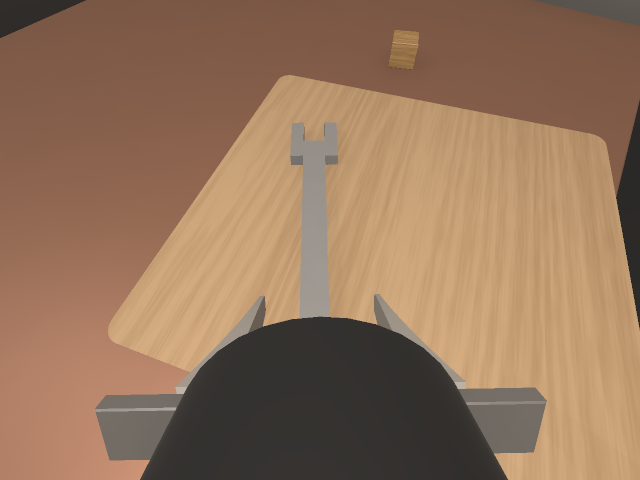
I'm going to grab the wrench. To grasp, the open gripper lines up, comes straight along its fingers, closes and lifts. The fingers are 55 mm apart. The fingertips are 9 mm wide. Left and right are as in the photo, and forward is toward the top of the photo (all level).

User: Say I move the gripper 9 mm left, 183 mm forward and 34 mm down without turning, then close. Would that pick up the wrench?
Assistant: No.

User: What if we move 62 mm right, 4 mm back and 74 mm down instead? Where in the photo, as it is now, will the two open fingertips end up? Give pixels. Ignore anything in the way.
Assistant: (371, 347) and (450, 345)

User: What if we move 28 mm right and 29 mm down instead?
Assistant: (321, 321) and (416, 319)
